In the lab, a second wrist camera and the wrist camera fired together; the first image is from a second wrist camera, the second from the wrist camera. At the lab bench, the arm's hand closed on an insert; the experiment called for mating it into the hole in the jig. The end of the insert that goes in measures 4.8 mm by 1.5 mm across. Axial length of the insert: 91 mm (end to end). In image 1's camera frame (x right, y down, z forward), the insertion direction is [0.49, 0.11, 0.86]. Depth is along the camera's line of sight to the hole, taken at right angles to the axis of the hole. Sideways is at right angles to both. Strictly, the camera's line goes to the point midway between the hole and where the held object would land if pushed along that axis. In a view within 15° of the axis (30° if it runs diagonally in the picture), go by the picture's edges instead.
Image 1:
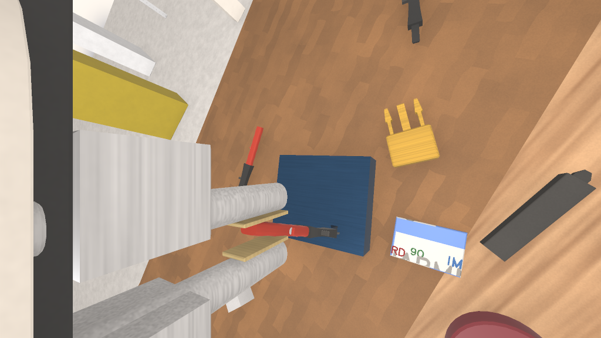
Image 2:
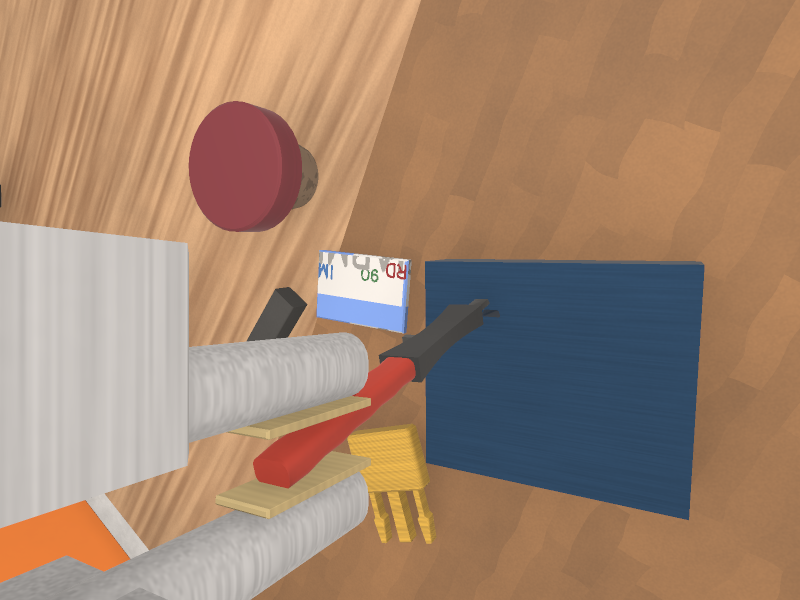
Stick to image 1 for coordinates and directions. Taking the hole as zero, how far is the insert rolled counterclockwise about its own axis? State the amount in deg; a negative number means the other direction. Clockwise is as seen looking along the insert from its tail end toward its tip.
3
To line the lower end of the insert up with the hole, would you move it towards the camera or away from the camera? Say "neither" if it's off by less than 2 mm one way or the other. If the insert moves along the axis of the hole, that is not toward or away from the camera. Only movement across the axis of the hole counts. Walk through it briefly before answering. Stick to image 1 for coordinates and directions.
Image 1: tip at (336, 233), hole at (334, 227)
Image 2: tip at (481, 301), hole at (491, 313)
Let g be the gap along the axis, d the offset away from image 1's camera, and s the offset downward in image 1
s ≈ 4.3 mm
In image 1 it looks -0.2 mm out along the axis: 0.38 g + 0.92 d - 0.03 s = -0.2
In image 2 it looks 1.0 mm out along the axis: 0.34 g - 0.94 d + 0.05 s = 1.0
Solving: g = 1.0 mm, d = -0.5 mm
Answer: neither
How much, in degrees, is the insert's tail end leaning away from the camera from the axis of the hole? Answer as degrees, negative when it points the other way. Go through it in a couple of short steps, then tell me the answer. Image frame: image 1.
Tip at (336, 233)
50 mm back along its center line: (303, 231)
If it were straight, that would be at (301, 247)
The difference has a component of 7.4 px towards the camera
At about 1.74 px/mm, that's 7.4 / 1.74 = 4.3 mm
Its tail end leans asin(4.3 / 50) = 5° that way, so its tip points away from the camera
Answer: -5
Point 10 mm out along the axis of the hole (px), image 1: (328, 228)
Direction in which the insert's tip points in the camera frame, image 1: [0.47, 0.27, 0.84]
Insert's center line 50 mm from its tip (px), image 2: (403, 365)
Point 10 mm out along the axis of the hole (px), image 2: (479, 318)
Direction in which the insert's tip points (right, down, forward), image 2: [0.47, -0.27, 0.84]
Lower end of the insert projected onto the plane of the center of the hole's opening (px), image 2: (483, 300)
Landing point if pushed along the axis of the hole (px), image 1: (337, 232)
